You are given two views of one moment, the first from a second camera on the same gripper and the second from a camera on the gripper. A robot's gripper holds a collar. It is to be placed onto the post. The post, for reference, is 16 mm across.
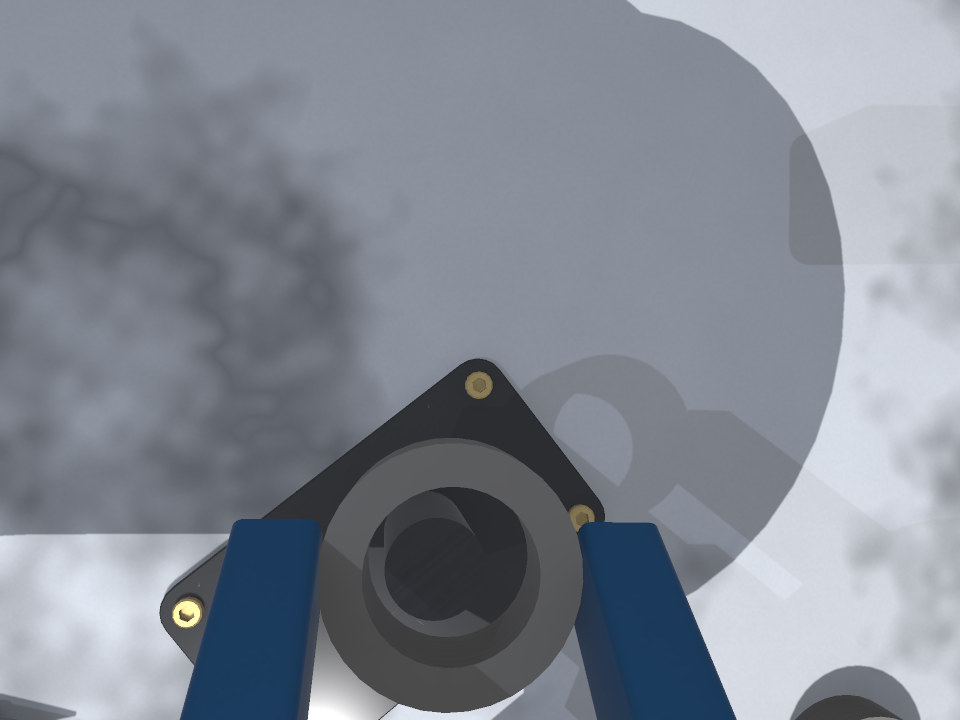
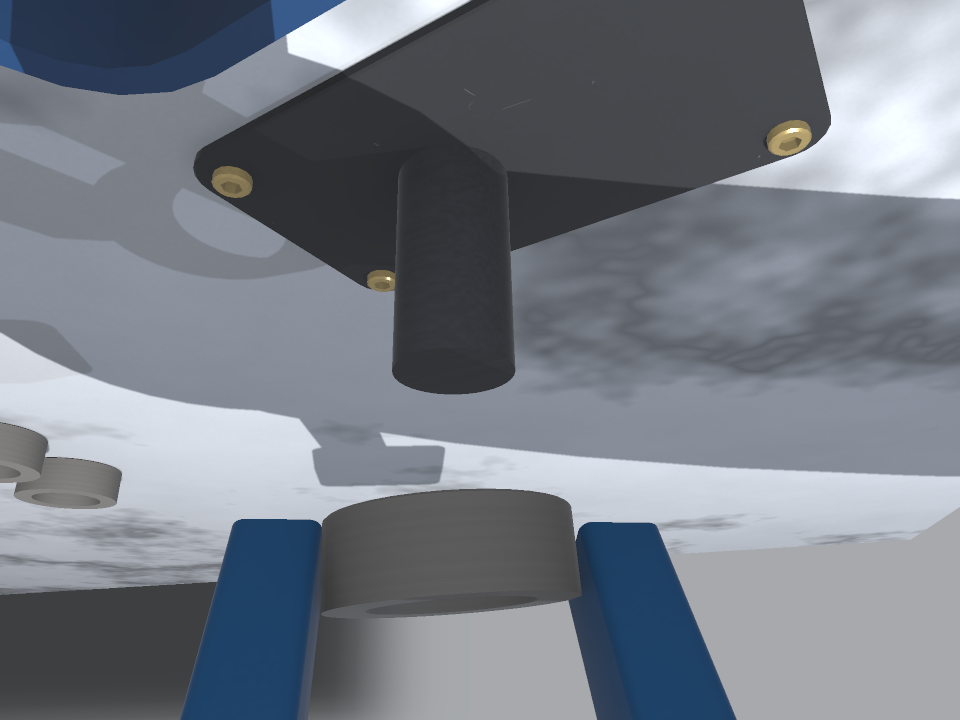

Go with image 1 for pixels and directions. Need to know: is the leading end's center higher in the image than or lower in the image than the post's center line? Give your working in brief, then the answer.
Leading end at (448, 556), post at (435, 569)
Gap along the axis ≈ 17.5 mm
Pushed straight on, it lands at (438, 530)
Its miss has a component of 38.3 px up in the image
Scale that way ≈ 6.44 px/mm
Offset = 38.3 / 6.44 = 5.9 mm
Answer: higher
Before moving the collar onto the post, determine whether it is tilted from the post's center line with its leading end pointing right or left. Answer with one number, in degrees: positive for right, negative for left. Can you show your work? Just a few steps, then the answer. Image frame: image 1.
Leading end at (448, 556)
10 mm back along its center line: (451, 575)
If it were straight, that would be at (456, 575)
The difference has a component of 4.7 px left
At about 8.36 px/mm, that's 4.7 / 8.36 = 0.6 mm
Its rear end leans asin(0.6 / 10) = 3° that way, so its leading end points right
Answer: 3
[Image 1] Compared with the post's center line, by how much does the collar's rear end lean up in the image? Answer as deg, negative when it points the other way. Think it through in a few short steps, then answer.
Leading end at (448, 556)
10 mm back along its center line: (451, 575)
If it were straight, that would be at (456, 575)
The difference has a component of 0.4 px up in the image
At about 8.49 px/mm, that's 0.4 / 8.49 = 0.0 mm
Its rear end leans asin(0.0 / 10) = 0° that way
Answer: 0
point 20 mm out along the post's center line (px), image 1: (447, 607)
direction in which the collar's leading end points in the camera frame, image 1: [-0.08, 0.05, 1.00]
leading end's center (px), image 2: (447, 516)
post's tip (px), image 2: (453, 372)
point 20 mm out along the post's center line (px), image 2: (454, 528)
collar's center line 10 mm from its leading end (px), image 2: (452, 599)
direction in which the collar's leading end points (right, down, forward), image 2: [-0.07, -0.92, 0.39]
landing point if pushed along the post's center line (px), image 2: (447, 389)
